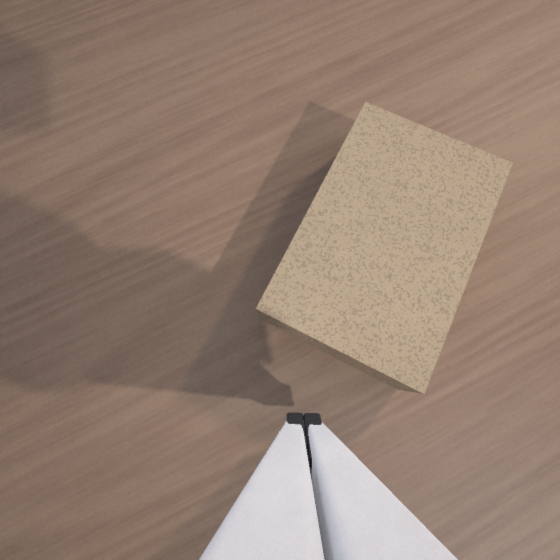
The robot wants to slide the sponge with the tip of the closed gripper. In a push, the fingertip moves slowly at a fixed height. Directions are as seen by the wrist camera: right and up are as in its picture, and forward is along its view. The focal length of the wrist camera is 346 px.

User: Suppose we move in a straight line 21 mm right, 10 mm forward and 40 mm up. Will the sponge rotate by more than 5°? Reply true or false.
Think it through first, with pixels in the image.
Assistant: The push goes from (303, 421) to (349, 318).
In the image, it goes mostly up.
The center of mass is at (381, 244).
The push's line passes through the center of mass.
Pushing up, through the center of mass, slides it with almost no turn.
Answer: false
